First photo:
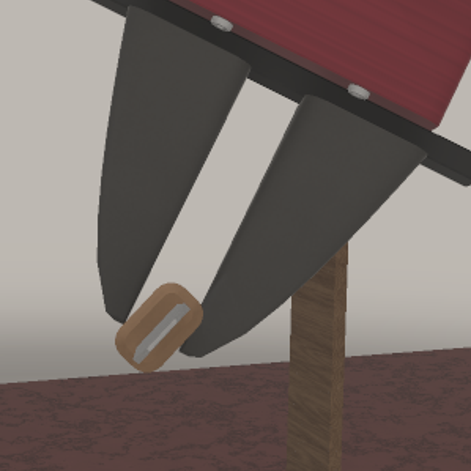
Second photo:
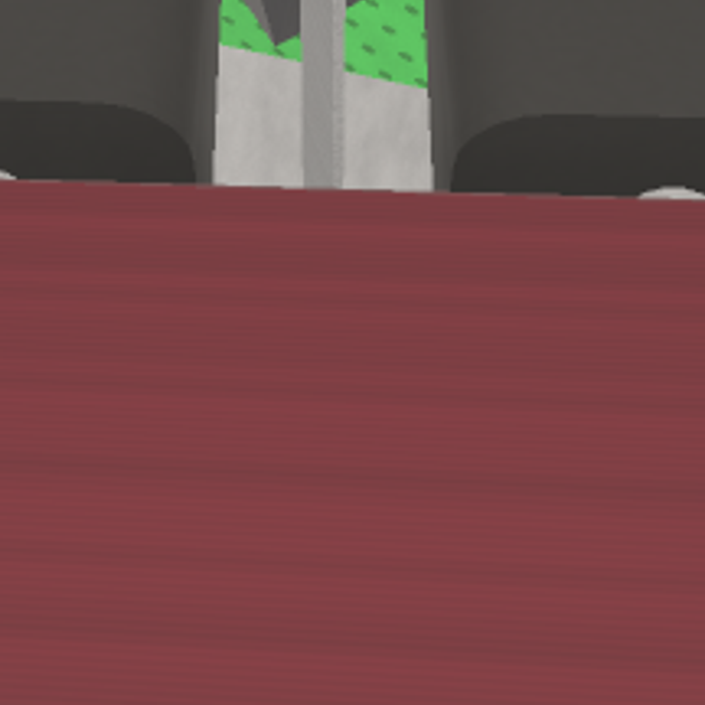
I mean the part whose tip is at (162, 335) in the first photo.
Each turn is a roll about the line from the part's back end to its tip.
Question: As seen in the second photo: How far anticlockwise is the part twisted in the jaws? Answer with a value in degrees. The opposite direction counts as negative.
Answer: 17
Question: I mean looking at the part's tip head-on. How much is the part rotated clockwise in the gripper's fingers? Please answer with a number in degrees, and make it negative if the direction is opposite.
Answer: 17
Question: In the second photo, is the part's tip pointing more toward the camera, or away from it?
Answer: away
